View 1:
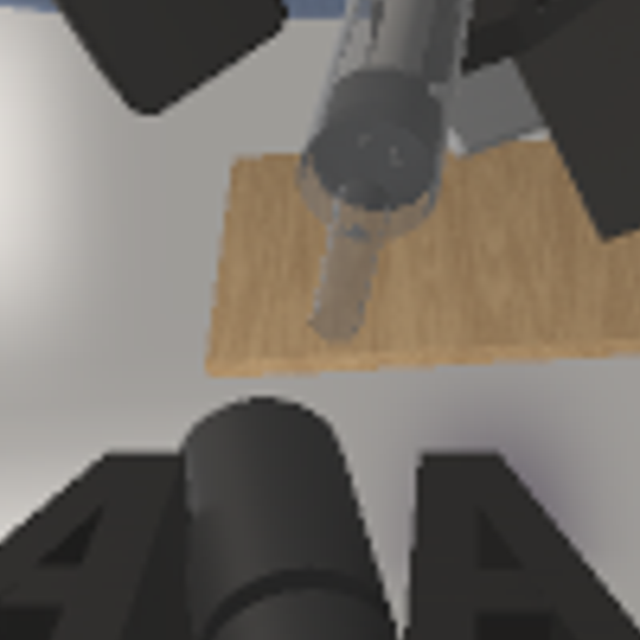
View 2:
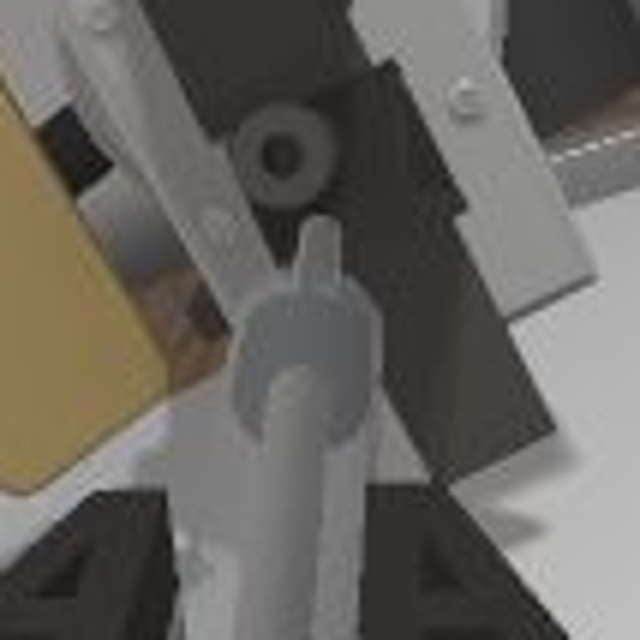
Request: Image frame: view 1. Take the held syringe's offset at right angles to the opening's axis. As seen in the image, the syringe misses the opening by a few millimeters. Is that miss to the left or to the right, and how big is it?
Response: To the right, 6.9 mm
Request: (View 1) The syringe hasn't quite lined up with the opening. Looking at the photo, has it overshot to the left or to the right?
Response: It has overshot to the right.
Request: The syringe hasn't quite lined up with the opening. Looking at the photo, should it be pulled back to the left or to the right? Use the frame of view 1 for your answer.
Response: It should be pulled back to the left.
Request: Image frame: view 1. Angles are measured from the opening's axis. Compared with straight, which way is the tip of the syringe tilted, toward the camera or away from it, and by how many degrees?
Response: Away from the camera, 6°
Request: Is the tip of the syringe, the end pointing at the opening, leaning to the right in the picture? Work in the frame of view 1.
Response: No
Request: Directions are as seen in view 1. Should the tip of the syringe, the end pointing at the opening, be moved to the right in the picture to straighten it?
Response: Yes
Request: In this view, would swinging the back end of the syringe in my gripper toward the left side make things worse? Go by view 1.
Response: No
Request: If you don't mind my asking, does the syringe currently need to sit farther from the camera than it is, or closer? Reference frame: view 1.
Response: closer
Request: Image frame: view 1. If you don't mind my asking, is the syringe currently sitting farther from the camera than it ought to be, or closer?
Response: farther
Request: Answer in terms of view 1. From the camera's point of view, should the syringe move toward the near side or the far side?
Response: Toward the near side.
